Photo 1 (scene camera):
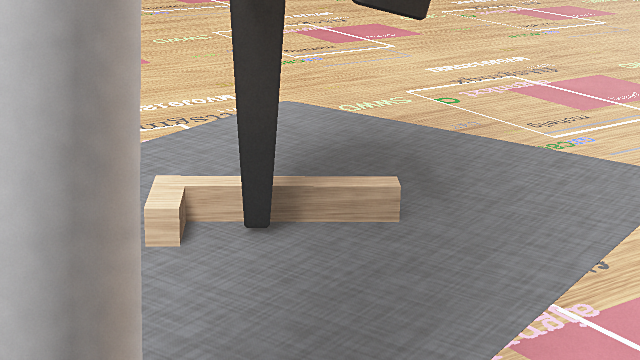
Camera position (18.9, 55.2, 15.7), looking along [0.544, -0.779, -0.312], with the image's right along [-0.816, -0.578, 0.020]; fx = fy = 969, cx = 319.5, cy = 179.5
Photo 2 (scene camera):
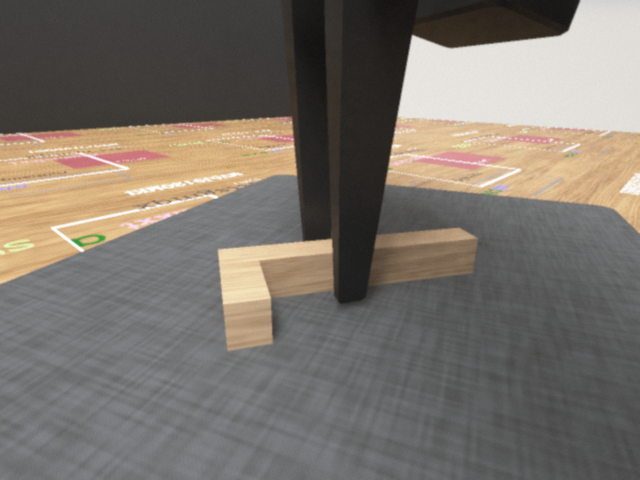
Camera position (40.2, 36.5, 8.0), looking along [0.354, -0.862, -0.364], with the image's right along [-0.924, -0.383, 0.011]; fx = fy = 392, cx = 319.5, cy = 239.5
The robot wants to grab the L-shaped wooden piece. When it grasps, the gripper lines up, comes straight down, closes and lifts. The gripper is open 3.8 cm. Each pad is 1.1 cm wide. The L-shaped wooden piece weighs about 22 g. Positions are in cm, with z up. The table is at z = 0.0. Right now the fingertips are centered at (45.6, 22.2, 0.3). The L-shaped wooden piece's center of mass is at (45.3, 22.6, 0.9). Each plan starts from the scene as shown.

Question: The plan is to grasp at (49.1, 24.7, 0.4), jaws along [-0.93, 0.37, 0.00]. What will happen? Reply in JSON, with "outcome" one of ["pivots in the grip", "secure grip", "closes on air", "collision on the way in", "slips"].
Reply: {"outcome": "collision on the way in"}

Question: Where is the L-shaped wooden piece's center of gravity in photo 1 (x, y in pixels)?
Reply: (254, 202)

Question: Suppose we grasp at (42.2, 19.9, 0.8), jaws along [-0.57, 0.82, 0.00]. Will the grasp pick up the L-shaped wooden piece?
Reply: Yes

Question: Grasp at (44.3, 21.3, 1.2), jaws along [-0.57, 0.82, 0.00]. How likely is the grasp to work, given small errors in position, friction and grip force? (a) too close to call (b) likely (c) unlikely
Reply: b

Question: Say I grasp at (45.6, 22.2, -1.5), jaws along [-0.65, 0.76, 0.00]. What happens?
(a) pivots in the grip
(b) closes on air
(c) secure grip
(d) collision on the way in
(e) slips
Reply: d

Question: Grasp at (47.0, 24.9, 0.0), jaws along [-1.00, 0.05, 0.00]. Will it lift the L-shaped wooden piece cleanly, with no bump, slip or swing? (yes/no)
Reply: no
